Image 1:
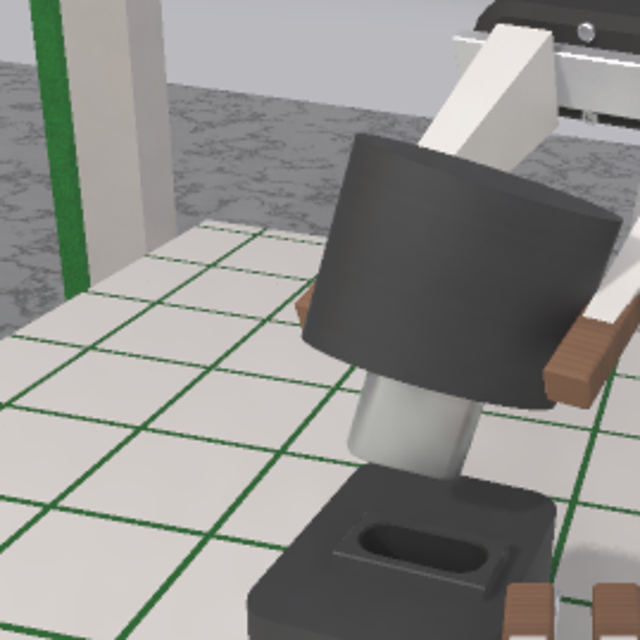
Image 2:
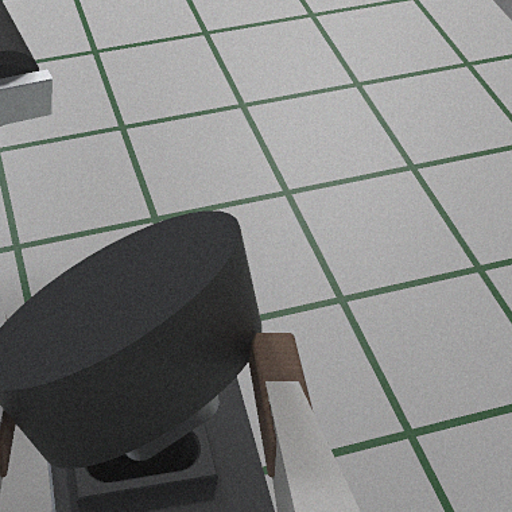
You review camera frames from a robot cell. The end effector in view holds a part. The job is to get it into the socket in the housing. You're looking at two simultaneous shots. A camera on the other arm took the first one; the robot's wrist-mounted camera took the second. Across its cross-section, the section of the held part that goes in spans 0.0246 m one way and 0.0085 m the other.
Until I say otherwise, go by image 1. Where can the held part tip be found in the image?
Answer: (403, 460)
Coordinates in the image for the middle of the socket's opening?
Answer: (423, 546)
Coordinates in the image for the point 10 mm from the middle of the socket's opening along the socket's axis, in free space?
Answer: (424, 506)
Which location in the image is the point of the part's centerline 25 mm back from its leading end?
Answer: (437, 354)
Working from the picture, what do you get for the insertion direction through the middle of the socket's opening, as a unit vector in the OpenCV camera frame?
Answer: [-0.10, 0.90, 0.42]
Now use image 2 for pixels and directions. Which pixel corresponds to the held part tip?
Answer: (171, 423)
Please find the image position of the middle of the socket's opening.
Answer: (142, 453)
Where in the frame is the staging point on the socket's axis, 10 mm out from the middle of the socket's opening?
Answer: (141, 431)
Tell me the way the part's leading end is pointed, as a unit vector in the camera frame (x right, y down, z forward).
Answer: [0.20, 0.60, 0.78]
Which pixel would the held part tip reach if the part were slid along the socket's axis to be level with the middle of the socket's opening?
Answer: (170, 462)
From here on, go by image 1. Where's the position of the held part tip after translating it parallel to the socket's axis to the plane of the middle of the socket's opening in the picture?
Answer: (401, 531)
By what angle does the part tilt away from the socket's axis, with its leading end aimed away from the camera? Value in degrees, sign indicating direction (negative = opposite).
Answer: -3.2
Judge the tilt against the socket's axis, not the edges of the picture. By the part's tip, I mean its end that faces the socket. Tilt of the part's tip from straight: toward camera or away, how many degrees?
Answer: Toward, 3.2°
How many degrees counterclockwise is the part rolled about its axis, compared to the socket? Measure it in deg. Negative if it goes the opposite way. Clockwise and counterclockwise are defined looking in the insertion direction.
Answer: 19.5
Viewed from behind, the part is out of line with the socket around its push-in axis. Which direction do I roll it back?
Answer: Clockwise
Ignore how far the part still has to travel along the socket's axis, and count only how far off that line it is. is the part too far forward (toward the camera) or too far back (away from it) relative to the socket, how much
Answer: too far back, 5.4 mm
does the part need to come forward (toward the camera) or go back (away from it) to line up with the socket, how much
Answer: forward, 5.4 mm
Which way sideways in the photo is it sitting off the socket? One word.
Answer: left
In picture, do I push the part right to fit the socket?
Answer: Yes
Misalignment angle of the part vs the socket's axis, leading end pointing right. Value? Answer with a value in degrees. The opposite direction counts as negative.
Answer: -14.1
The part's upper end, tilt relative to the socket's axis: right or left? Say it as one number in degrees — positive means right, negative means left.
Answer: 14.1
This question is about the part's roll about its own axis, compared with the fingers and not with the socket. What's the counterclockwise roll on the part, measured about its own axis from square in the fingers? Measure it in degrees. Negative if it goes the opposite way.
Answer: 30.1
